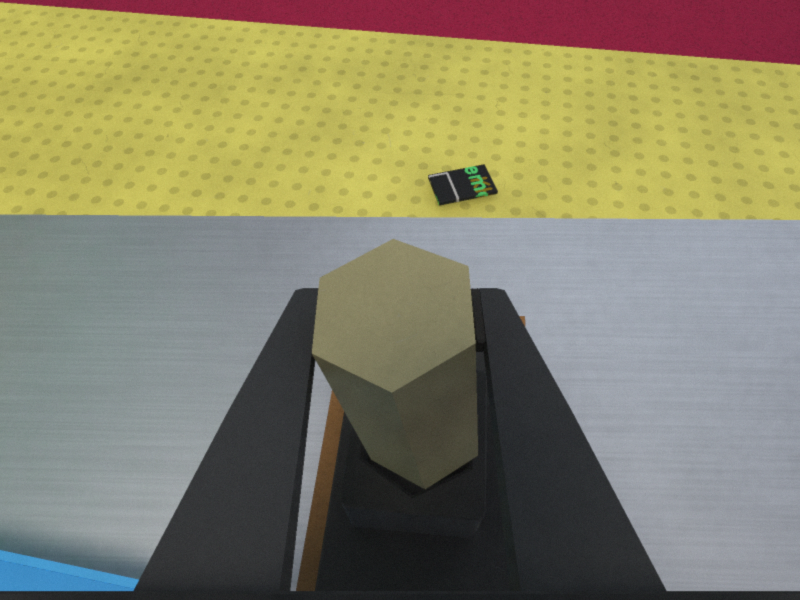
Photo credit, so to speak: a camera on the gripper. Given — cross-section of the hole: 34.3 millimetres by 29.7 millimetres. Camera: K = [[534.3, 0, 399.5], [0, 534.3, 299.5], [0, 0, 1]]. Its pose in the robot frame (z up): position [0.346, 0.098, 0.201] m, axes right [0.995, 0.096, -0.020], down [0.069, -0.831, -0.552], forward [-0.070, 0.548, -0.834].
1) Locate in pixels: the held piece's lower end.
(423, 427)

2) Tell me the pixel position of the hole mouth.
(417, 433)

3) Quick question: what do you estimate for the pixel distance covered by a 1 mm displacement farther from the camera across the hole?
3.4

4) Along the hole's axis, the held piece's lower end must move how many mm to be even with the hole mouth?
5.0 mm

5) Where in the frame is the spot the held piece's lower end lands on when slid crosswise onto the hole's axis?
(418, 427)

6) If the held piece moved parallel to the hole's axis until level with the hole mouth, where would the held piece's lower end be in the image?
(423, 433)

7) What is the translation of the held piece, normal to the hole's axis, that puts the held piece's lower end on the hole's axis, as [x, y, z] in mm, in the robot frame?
[-1.5, 0.1, 0.0]

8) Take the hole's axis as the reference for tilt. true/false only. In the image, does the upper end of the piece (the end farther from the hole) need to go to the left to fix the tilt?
false

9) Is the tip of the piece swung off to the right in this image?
Yes.

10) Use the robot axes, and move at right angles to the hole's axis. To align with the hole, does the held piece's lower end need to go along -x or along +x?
-x

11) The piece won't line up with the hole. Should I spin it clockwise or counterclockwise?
Spin it 5.6° clockwise.

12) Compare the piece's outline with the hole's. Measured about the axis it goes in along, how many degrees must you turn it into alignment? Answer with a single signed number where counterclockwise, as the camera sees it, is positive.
-5.6 degrees

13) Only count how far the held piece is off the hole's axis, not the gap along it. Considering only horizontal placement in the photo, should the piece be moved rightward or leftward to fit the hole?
It should be moved leftward.

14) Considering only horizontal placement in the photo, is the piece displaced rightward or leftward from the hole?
It's displaced rightward.

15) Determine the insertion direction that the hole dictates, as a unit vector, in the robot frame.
[0.00, 0.00, -1.00]

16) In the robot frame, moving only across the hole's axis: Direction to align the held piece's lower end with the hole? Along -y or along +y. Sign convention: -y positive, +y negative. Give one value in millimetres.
-0.1

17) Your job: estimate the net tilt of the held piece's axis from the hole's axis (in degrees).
6.2°
